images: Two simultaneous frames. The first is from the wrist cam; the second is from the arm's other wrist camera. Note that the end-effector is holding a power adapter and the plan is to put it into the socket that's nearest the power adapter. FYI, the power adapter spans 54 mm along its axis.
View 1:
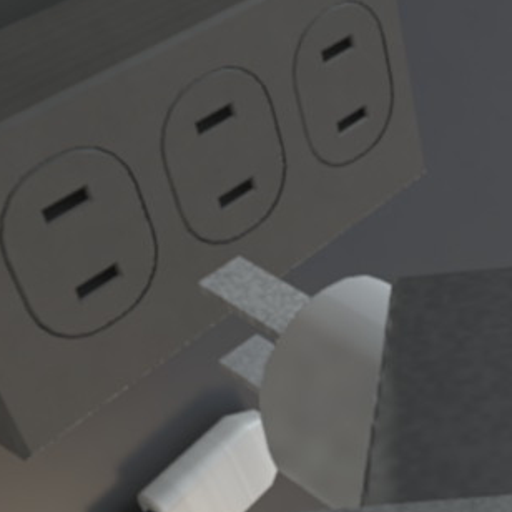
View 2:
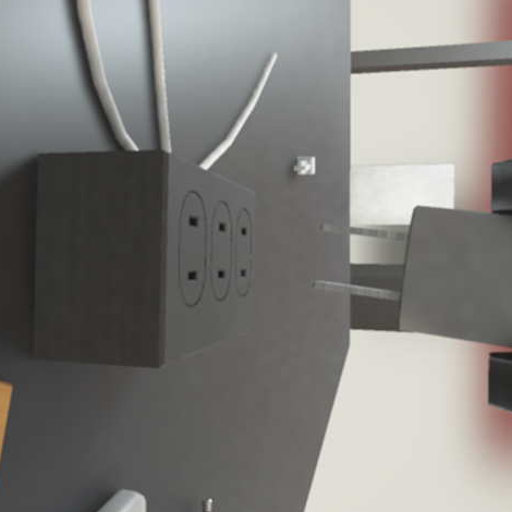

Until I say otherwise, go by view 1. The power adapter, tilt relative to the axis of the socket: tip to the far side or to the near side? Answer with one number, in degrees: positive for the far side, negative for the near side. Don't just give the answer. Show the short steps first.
If it were straight, the power adapter would be seen about 45° from end-on
It's seen about 49° from end-on
Its tail end leans 49 - 45 = 4° to the far side, so its tip points to the near side
So: -4
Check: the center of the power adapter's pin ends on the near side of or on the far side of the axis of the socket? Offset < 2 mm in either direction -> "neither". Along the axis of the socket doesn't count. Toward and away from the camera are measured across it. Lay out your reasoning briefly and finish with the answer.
View 1: tip at (227, 312), socket at (83, 245)
View 2: tip at (319, 255), socket at (193, 249)
Let g be the gap along the axis, d the offset away from view 1's camera, and s the offset downward in view 1
s ≈ 0.4 mm
In view 1 it looks 18.4 mm out along the axis: 0.61 g + 0.8 d = 18.4
In view 2 it looks 27.9 mm out along the axis: 0.96 g + 0.18 d - 0.23 s = 27.9
Solving: g = 29.0 mm, d = 0.9 mm
So: neither
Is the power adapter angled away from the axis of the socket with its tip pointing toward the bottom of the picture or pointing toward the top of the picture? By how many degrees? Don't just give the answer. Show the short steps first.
Tip at (227, 312)
20 mm back along its center line: (341, 384)
If it were straight, that would be at (344, 365)
The difference has a component of 18.6 px toward the bottom of the picture
At about 8.83 px/mm, that's 18.6 / 8.83 = 2.1 mm
Its tail end leans asin(2.1 / 20) = 6° that way, so its tip points toward the top of the picture
So: Up, 6°
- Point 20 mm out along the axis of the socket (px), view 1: (176, 286)
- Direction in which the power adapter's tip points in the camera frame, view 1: [-0.77, -0.41, 0.49]
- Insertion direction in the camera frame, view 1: [-0.79, -0.30, 0.54]
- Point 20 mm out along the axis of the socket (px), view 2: (278, 250)
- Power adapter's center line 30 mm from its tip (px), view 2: (463, 274)
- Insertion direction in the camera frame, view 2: [-0.95, -0.02, 0.30]
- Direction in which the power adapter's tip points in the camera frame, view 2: [-0.93, -0.13, 0.34]
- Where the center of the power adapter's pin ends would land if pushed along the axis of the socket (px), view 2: (193, 253)
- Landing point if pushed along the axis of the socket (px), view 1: (87, 250)
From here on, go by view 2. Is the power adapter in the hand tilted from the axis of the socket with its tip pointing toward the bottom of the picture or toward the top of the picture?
Up
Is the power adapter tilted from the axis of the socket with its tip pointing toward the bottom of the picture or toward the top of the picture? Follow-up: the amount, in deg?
Up, 6°
